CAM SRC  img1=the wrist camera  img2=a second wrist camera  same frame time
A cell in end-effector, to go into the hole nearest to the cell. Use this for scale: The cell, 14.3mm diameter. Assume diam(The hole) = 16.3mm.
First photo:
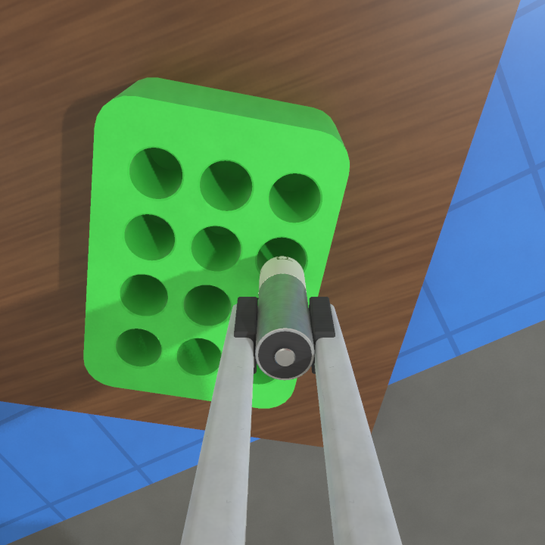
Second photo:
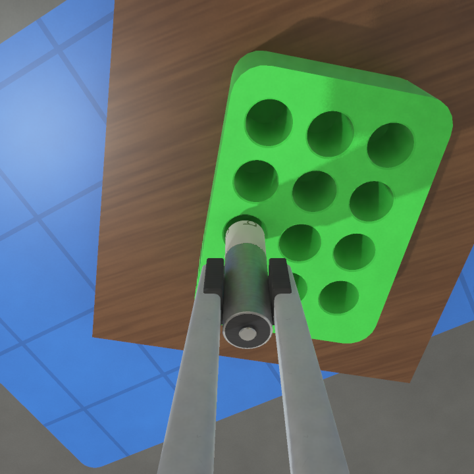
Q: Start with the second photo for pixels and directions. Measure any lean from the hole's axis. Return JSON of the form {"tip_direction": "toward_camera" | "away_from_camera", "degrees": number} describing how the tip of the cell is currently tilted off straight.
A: {"tip_direction": "toward_camera", "degrees": 5}
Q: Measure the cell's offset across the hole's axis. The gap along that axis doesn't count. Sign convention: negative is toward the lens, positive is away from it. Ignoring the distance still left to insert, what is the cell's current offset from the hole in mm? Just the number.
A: -3
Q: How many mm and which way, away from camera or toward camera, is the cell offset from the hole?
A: 3 mm toward the camera.
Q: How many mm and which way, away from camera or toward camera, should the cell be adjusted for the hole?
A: 3 mm away from the camera.
